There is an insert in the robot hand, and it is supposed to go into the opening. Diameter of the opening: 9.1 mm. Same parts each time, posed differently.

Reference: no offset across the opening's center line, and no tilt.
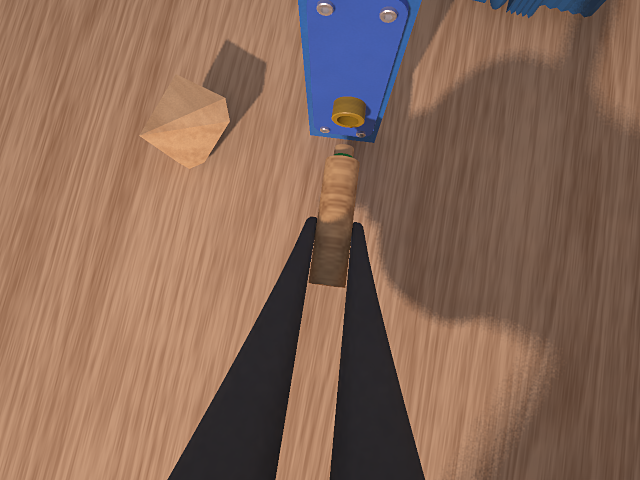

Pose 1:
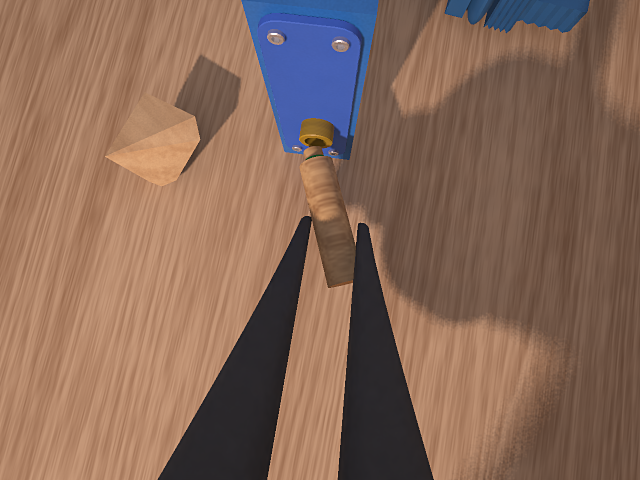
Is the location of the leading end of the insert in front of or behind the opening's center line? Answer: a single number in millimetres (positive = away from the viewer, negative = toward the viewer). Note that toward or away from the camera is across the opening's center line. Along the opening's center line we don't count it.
3.7
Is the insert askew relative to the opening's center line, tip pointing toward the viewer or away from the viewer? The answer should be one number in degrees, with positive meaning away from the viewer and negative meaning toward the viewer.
6
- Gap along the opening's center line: 2.1 mm

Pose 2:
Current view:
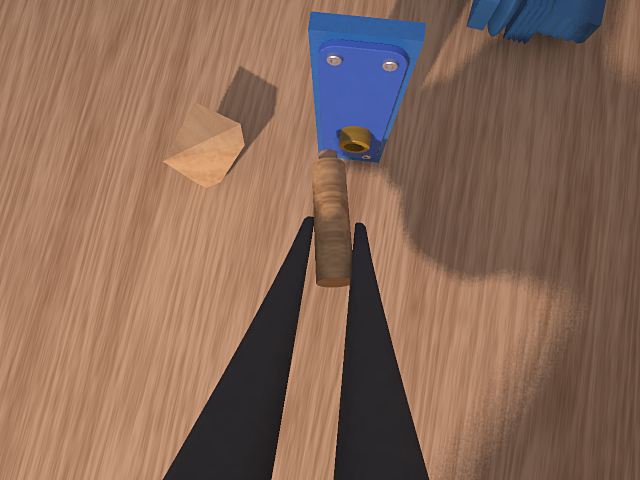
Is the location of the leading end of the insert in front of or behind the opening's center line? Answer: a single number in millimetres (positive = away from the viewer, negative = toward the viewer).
-7.7
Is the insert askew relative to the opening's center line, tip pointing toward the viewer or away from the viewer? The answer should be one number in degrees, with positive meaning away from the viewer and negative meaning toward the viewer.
13
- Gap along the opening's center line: 7.4 mm

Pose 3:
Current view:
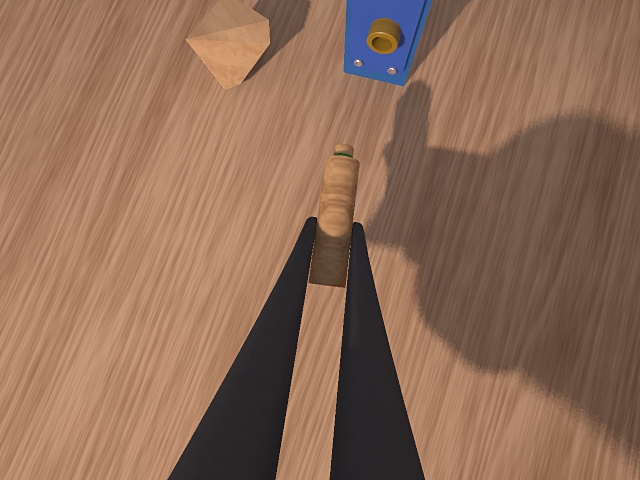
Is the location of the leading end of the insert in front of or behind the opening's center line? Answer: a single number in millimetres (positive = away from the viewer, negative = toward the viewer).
-2.3
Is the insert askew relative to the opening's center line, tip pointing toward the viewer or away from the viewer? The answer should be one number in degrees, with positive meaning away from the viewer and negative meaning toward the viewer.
-1
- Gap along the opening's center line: 50.9 mm

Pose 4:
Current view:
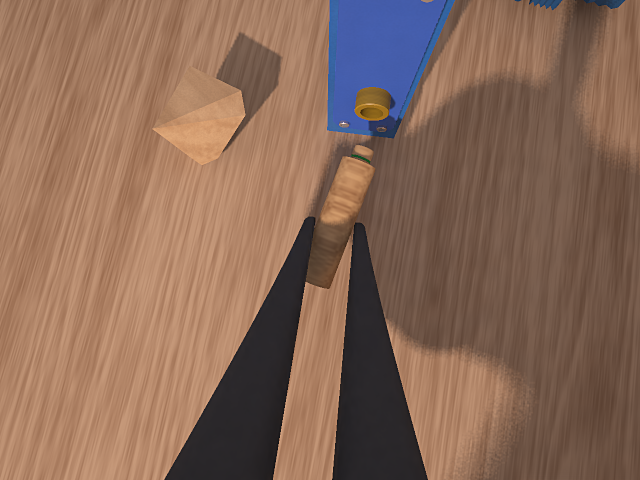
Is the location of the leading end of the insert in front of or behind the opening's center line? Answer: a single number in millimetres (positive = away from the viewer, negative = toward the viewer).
1.7
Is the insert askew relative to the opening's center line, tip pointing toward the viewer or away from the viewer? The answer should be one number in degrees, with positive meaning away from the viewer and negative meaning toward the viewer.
-10
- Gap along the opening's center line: 14.3 mm

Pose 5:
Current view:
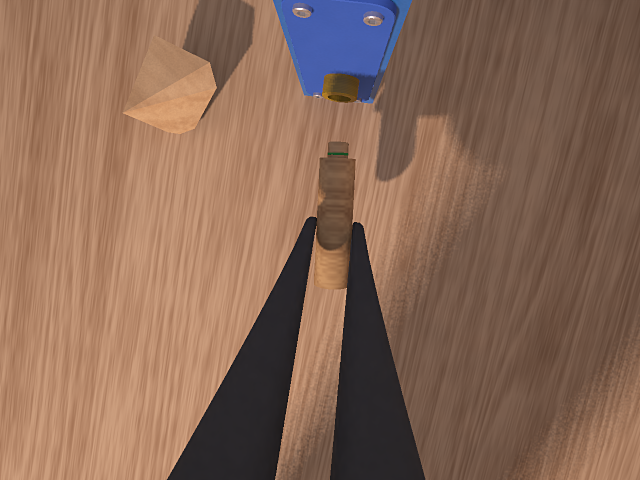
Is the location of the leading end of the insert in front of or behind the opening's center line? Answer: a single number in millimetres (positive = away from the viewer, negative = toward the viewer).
-2.3
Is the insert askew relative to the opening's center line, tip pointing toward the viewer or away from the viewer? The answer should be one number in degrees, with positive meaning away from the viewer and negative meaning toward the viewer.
-2
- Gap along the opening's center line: 17.0 mm

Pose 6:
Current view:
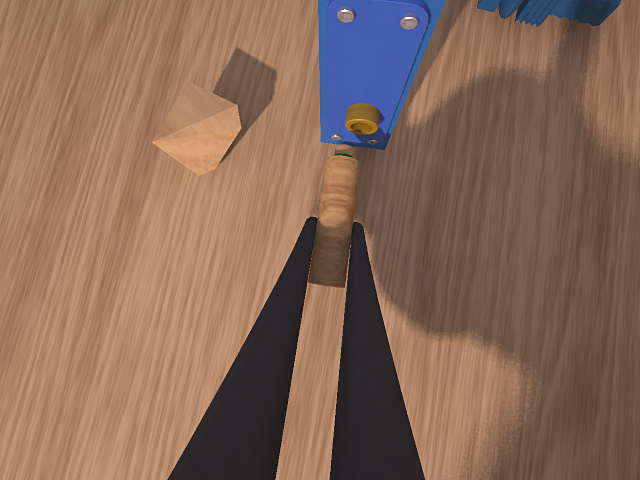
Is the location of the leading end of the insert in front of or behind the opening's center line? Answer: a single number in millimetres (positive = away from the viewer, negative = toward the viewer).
0.4
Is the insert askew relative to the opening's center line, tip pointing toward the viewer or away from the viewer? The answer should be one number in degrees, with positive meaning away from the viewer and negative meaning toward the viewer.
0
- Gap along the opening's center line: 9.4 mm

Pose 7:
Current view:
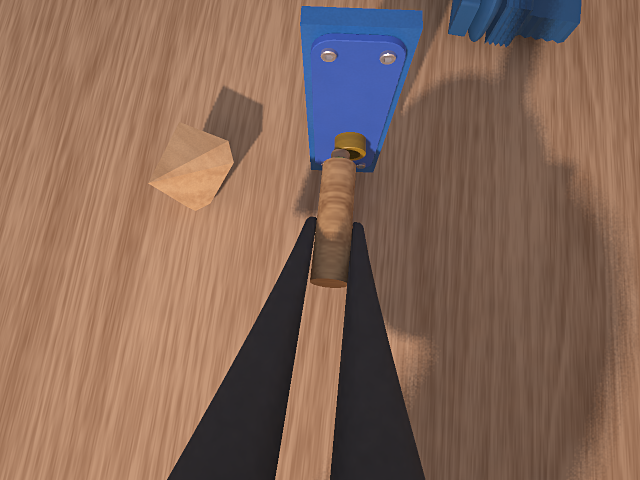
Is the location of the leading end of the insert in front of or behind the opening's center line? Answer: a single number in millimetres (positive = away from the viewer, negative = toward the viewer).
-2.2
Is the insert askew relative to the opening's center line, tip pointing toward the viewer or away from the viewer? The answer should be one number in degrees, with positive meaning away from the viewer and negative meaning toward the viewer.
8
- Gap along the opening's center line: 0.7 mm
